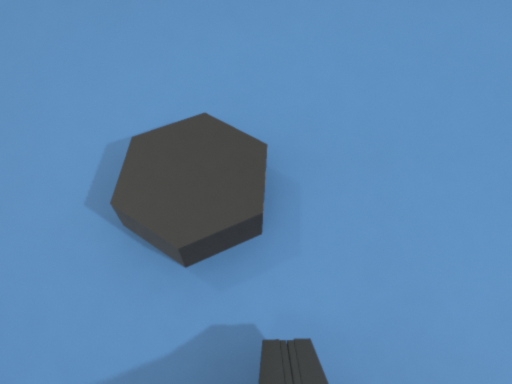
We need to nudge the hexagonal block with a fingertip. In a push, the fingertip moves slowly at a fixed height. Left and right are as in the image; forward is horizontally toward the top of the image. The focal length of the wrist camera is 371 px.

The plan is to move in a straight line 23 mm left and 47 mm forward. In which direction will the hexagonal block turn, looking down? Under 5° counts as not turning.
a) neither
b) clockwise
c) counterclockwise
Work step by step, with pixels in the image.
The push goes from (286, 365) to (216, 220).
In the image, it goes mostly up.
The center of mass is at (195, 184).
The push's line passes through the center of mass.
Pushing up, through the center of mass, slides it with almost no turn.
Answer: a

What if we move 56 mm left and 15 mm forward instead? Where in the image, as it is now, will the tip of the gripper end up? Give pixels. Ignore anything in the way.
(100, 311)

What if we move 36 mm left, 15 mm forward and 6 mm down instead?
(170, 317)

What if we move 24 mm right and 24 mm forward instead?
(357, 283)
